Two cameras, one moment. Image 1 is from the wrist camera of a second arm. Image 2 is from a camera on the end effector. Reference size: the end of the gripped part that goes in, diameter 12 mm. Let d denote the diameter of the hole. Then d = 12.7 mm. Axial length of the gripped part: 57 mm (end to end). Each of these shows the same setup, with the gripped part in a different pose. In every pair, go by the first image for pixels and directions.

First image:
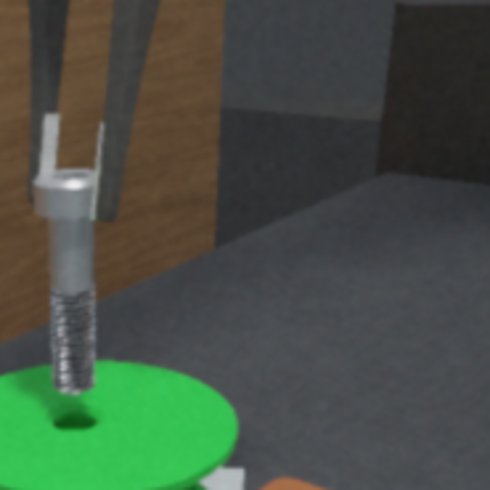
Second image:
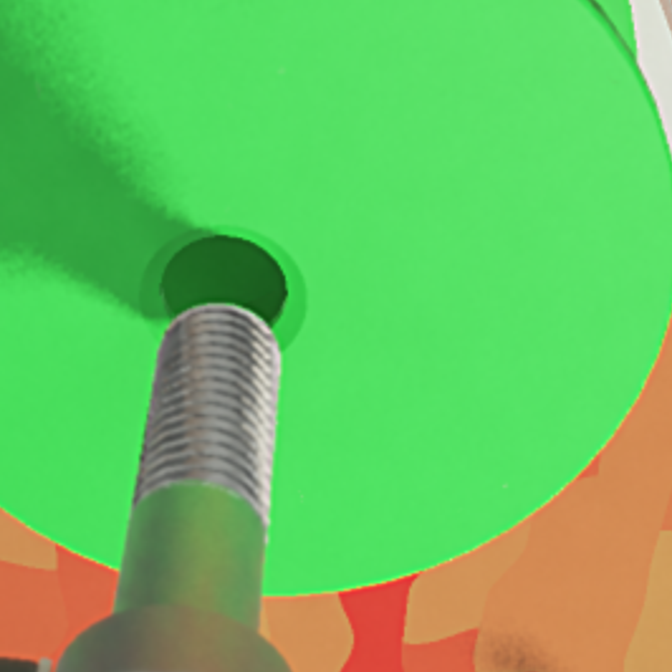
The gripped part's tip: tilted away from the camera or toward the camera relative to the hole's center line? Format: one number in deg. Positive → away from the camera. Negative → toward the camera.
-3
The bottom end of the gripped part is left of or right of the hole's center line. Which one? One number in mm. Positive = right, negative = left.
0.1
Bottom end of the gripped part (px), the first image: (73, 386)
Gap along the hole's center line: 9.3 mm

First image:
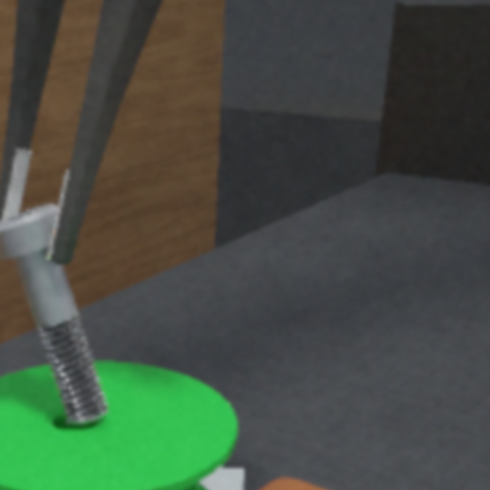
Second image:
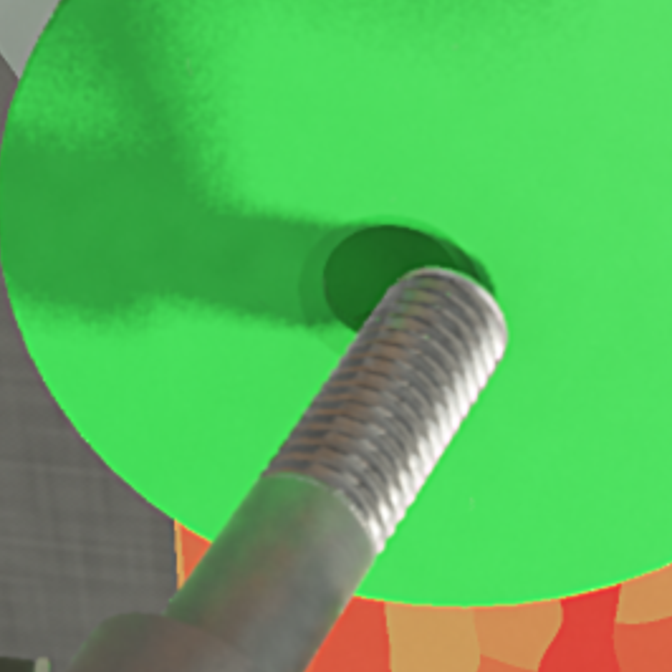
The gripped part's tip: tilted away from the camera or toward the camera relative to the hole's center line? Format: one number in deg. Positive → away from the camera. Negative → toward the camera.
-9
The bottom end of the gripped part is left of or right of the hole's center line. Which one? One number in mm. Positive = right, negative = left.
3.9
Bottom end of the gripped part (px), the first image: (88, 416)
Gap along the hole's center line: 2.2 mm
